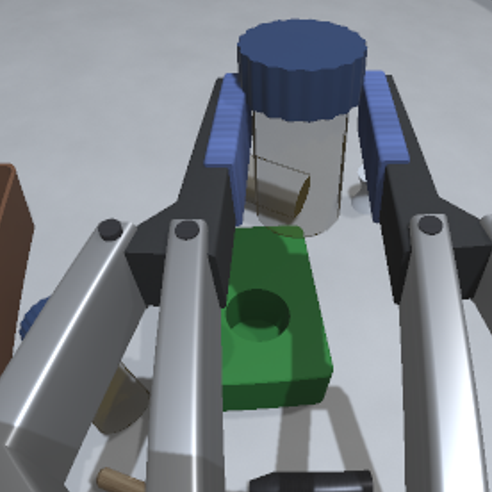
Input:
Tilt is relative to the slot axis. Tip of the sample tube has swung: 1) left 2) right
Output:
2

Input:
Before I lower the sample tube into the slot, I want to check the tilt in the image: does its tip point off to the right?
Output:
Yes

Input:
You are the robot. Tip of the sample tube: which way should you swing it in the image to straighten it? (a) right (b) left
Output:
b

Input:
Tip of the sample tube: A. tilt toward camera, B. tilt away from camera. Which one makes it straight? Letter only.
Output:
B

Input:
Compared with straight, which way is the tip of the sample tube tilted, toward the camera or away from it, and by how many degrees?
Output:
Toward the camera, 2°

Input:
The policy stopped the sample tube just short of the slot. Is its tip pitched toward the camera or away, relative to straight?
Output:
Its tip is pitched toward the camera.

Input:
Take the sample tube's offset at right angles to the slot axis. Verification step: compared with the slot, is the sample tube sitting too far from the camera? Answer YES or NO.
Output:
NO

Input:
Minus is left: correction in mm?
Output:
-10.7 mm
